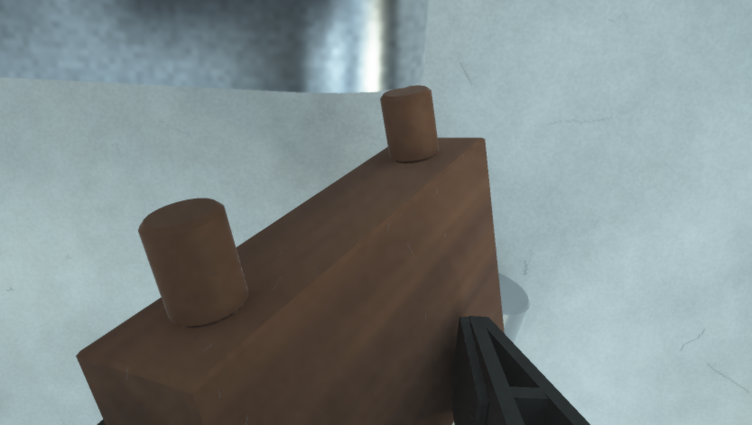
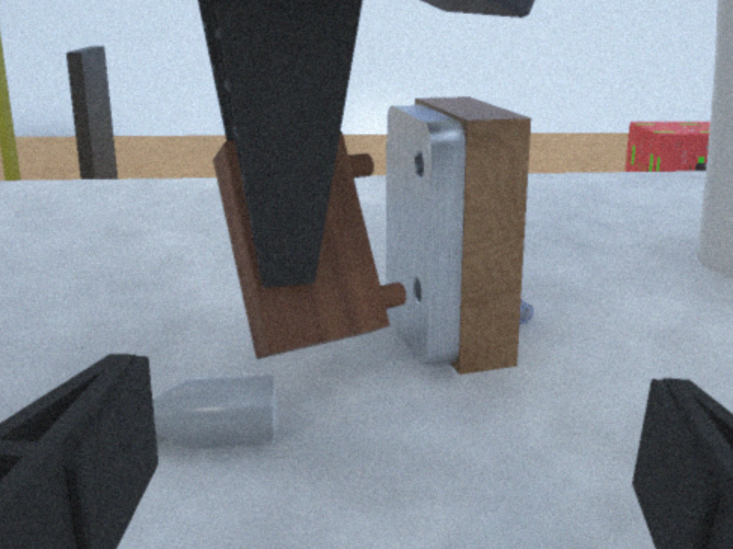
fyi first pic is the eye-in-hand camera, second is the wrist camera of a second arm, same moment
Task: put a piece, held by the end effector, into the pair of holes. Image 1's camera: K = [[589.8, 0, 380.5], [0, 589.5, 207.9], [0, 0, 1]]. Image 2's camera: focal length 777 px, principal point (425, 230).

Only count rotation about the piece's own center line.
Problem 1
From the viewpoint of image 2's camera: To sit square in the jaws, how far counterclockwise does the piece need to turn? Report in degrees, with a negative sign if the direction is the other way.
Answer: -29.9
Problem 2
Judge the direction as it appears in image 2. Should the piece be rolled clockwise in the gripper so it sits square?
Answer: yes
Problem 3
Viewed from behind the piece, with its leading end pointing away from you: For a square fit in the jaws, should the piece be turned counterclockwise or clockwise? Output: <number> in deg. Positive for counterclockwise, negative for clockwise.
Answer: -29.9
